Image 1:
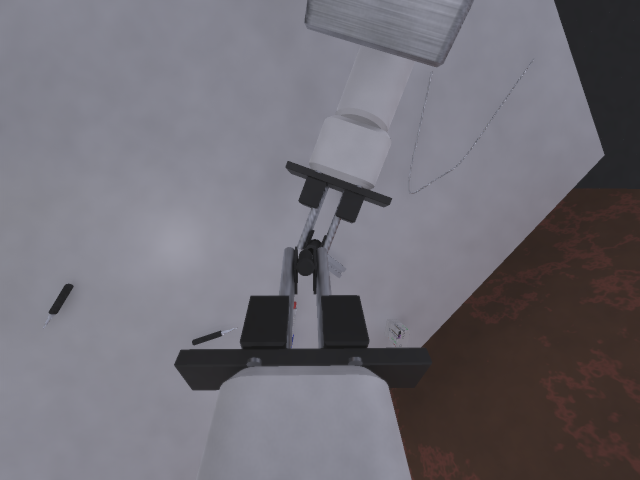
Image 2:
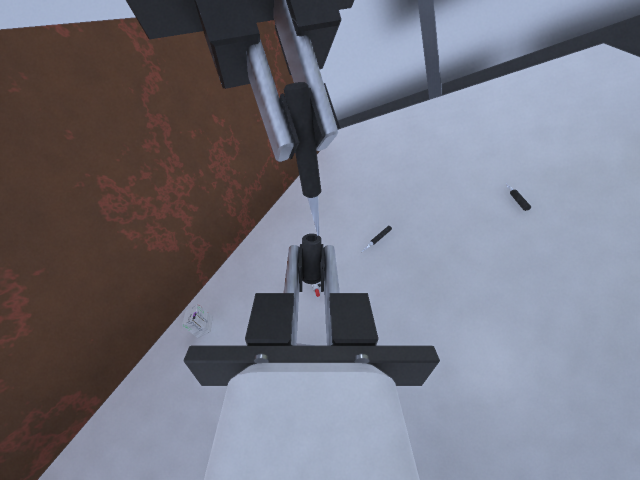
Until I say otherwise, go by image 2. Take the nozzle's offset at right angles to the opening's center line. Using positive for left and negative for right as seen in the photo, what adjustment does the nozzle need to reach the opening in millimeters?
+4 mm
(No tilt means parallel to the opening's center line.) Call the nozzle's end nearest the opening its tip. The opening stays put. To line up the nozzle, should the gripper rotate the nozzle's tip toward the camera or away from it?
Rotate the tip 7° toward the camera.
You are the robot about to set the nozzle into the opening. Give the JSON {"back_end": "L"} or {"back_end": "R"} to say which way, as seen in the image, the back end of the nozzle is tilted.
{"back_end": "L"}
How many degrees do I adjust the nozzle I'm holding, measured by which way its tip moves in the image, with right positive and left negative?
-8°
